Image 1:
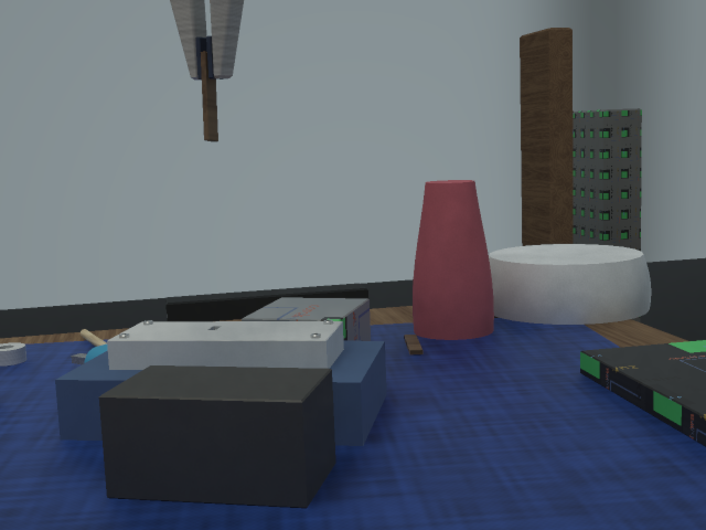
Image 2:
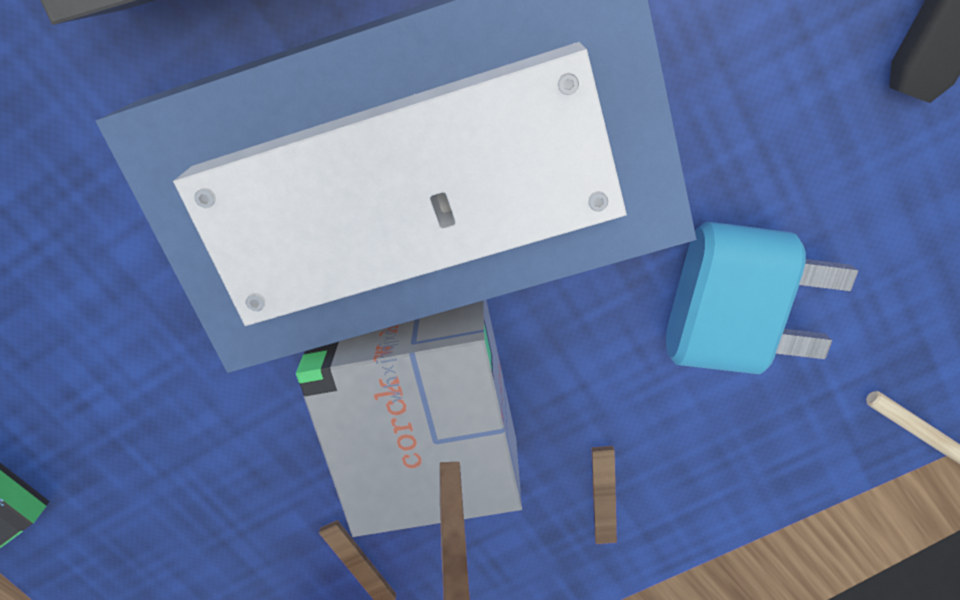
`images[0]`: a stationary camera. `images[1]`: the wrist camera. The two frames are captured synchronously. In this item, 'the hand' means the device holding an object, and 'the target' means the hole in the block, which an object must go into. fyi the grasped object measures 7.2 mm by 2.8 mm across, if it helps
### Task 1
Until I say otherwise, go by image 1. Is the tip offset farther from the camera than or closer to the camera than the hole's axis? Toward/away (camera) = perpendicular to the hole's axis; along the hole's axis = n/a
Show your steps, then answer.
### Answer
Image 1: tip at (211,141), hole at (214,327)
Image 2: tip at (449,479), hole at (442,210)
Let g be the gap along the axis, d the offset away from image 1's camera, and s the offset to the right in image 1
s ≈ 3.5 mm
In image 1 it looks 82.3 mm out along the axis: 0.98 g + 0.2 d = 82.3
In image 2 it looks 5.1 mm across the axis (right is positive): 0.68 d - 0.73 s = 5.1
Solving: g = 81.7 mm, d = 11.3 mm
Answer: farther
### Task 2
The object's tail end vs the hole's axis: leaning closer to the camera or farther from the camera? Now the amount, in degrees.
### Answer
farther, 8°
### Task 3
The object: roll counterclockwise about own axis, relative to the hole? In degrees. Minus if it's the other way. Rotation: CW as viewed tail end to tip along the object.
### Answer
-18
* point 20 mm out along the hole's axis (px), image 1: (211,283)
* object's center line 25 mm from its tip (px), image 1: (209,84)
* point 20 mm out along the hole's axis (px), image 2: (439,242)
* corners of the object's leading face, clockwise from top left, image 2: (439,460), (460,459), (459,497), (439,498)
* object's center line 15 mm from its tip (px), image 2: (454,570)
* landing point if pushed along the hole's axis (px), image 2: (459,256)
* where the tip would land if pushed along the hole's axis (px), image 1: (222,322)
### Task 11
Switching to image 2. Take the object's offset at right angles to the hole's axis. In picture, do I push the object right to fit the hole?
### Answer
No
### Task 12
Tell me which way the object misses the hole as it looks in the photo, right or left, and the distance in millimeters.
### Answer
Right, 4.7 millimeters
